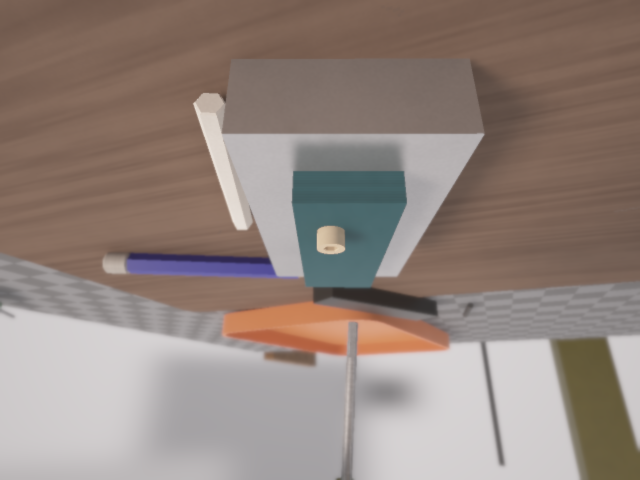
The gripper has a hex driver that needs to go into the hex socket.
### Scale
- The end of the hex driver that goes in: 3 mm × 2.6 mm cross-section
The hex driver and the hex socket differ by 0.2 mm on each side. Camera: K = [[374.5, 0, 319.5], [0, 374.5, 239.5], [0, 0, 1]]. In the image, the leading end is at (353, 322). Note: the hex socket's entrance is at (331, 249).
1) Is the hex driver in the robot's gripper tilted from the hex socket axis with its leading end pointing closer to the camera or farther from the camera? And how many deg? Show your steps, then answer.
If it were straight, the hex driver would be seen about 80° from end-on
It's seen about 83° from end-on
Its tail end leans 83 - 80 = 3° farther from the camera, so its leading end points closer to the camera
Final answer: 3° closer

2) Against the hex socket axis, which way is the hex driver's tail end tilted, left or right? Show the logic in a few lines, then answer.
Leading end at (353, 322)
30 mm back along its center line: (348, 435)
If it were straight, that would be at (356, 437)
The difference has a component of 8.0 px left
At about 3.78 px/mm, that's 8.0 / 3.78 = 2.1 mm
Its tail end leans asin(2.1 / 30) = 4° that way, so its leading end points right
Final answer: Left

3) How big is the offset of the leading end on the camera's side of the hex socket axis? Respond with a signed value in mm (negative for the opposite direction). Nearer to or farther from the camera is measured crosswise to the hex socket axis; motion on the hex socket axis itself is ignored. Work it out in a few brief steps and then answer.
Leading end at (353, 322), hex socket at (331, 249)
Gap along the axis ≈ 13.2 mm
Pushed straight in, it lands at (352, 278)
Its miss has a component of 29.7 px farther from the camera
Scale that way ≈ 1.16 px/mm
Offset = 29.7 / 1.16 = 25.6 mm
Final answer: -25.6

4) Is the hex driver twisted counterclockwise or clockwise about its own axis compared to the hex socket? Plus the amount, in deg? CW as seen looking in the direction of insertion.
Unclear from this view: somewhere between 33° clockwise and 12° counterclockwise. I'd look again from closer, or from another side.
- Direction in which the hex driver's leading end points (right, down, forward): [0.07, -0.95, 0.32]
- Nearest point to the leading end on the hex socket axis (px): (331, 302)
